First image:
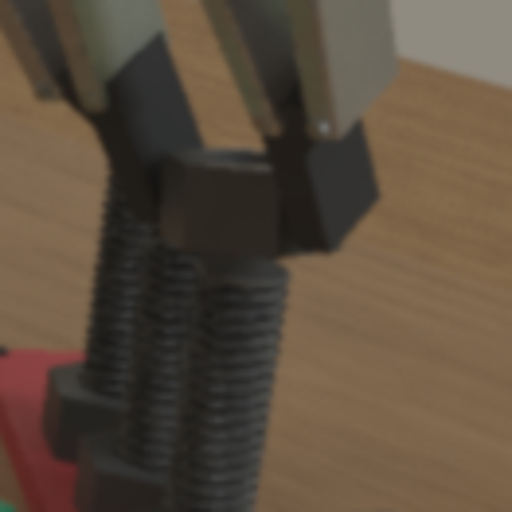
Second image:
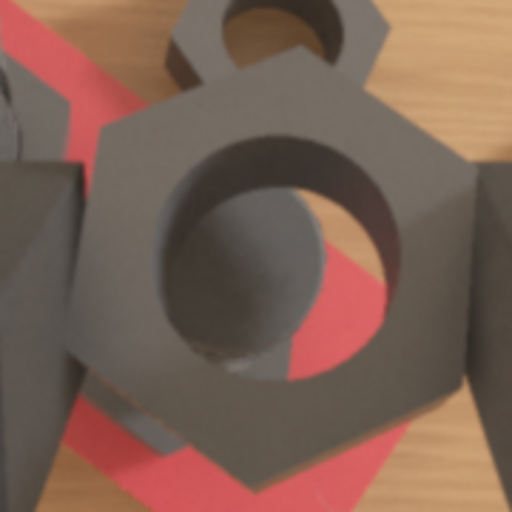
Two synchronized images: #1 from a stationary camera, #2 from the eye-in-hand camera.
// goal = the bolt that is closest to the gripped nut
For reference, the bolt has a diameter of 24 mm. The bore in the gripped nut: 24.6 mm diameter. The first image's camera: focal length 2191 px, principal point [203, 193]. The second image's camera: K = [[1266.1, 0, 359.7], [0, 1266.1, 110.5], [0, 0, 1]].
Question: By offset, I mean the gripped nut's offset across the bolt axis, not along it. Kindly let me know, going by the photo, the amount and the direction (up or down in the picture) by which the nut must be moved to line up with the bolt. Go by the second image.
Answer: Up, 5.1 mm
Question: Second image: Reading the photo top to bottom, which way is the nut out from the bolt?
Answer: Toward the bottom
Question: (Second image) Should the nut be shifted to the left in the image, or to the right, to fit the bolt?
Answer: It should be shifted to the left.
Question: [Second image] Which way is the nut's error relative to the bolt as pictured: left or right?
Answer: Right
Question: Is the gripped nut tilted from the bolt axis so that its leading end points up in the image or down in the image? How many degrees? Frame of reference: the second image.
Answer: 2.6° down
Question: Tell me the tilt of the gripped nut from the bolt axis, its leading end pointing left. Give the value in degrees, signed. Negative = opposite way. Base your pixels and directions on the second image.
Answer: -8.7
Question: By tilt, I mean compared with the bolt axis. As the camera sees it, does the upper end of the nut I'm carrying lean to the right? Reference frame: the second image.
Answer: No
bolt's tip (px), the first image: [244, 266]
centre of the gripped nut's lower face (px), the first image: [249, 243]
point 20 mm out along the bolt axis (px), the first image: [255, 187]
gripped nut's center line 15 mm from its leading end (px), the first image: [252, 181]
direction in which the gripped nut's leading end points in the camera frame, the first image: [-0.05, 0.99, 0.14]
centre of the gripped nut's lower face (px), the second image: [277, 292]
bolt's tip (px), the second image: [232, 257]
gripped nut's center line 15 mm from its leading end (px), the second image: [277, 265]
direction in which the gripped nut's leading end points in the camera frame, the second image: [-0.06, 0.32, 0.95]
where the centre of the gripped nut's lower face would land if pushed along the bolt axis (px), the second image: [267, 301]
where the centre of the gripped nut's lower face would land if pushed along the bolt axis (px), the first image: [244, 274]
